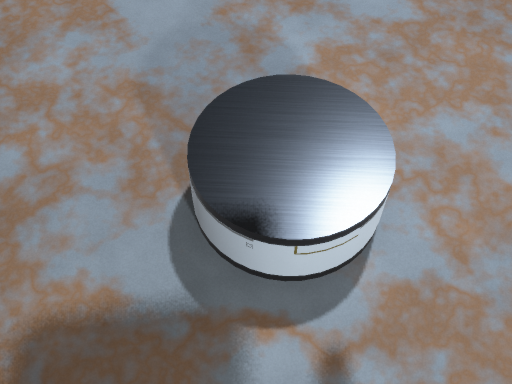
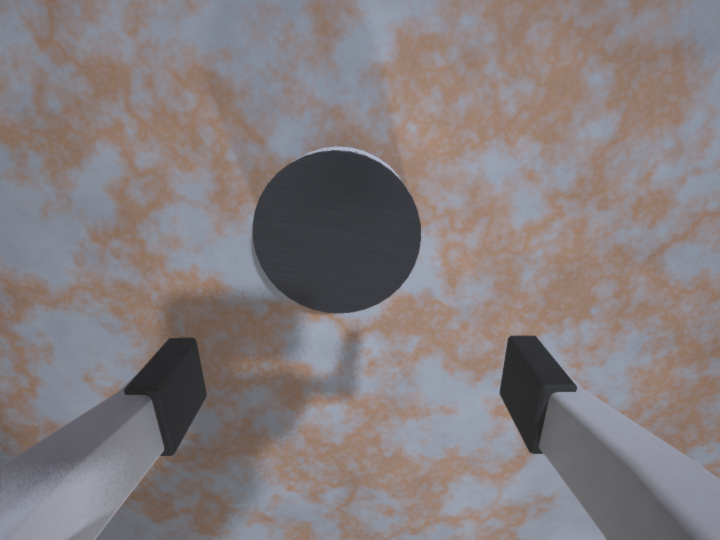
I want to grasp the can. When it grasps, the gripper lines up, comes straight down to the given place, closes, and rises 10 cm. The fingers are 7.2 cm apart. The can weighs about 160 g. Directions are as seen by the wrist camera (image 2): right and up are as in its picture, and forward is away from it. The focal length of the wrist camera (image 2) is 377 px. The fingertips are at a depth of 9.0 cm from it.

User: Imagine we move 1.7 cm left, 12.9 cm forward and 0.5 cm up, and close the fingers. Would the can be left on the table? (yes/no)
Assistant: yes
